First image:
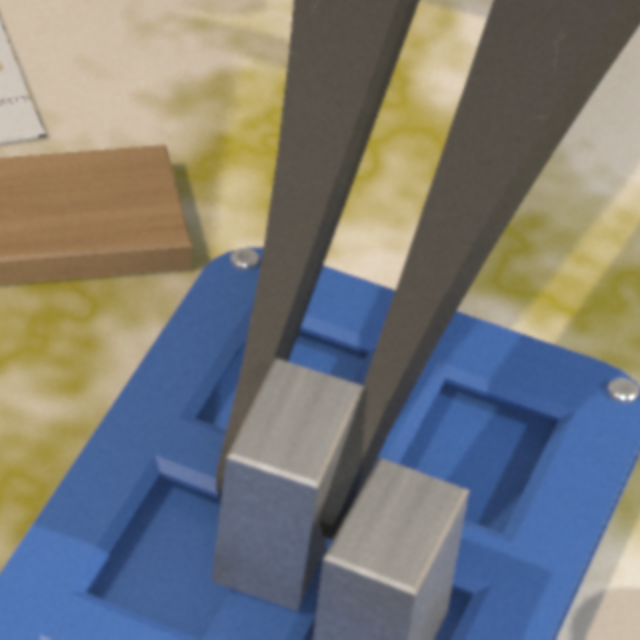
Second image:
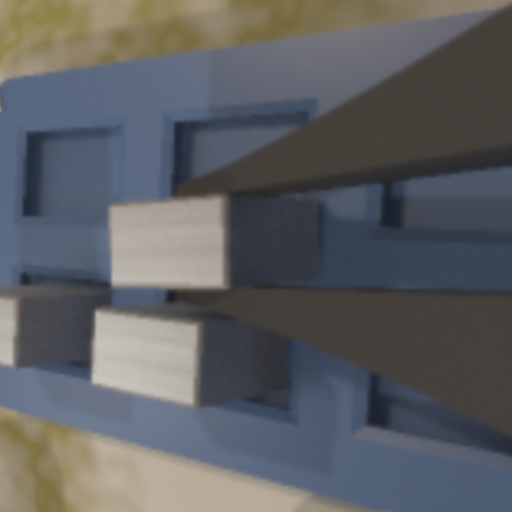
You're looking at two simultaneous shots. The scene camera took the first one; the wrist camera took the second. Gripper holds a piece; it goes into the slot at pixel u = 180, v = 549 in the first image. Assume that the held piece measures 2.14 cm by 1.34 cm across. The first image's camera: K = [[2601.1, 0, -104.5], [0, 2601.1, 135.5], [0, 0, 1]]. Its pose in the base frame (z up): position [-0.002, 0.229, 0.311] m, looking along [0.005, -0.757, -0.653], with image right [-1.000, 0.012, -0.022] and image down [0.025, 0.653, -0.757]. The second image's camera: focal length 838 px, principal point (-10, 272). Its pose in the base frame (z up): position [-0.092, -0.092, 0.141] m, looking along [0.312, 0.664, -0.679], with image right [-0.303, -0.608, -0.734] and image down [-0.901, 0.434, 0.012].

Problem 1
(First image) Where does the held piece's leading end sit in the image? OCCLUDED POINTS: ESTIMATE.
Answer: (277, 547)

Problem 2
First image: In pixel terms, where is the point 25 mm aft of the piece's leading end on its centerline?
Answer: (293, 435)

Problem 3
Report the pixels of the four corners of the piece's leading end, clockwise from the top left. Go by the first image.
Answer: (260, 487), (336, 513), (294, 609), (215, 582)

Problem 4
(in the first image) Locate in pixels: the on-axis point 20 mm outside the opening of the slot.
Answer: (187, 459)

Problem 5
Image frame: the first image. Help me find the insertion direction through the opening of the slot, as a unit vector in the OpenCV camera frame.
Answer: [0.02, 0.76, 0.65]

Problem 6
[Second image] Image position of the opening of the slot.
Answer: (231, 169)

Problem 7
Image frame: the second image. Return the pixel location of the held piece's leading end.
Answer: (261, 241)

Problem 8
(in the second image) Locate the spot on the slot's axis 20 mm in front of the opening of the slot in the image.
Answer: (165, 160)

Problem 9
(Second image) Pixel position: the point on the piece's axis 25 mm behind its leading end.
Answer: (177, 243)

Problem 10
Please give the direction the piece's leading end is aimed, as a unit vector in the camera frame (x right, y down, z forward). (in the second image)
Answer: [0.74, -0.04, 0.68]

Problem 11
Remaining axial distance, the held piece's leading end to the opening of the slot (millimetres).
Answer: 0 mm

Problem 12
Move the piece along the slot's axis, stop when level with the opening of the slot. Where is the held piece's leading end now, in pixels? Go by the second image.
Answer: (262, 241)

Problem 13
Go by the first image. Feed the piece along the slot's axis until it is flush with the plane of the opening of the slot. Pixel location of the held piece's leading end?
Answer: (276, 548)

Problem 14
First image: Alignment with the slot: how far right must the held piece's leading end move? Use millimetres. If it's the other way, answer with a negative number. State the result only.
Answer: -14

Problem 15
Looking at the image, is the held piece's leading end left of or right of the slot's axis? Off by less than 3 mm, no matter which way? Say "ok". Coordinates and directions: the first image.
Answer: right

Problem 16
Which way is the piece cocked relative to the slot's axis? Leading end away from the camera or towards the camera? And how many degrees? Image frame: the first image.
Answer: away, 1°

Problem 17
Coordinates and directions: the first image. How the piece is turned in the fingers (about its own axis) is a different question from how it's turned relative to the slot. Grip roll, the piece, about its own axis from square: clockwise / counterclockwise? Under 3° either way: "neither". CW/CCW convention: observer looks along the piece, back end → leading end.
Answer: neither

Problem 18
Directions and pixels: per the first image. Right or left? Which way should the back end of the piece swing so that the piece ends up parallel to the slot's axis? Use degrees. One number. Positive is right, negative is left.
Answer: -1

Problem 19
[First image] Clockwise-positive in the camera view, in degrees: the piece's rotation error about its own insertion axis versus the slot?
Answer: -4°
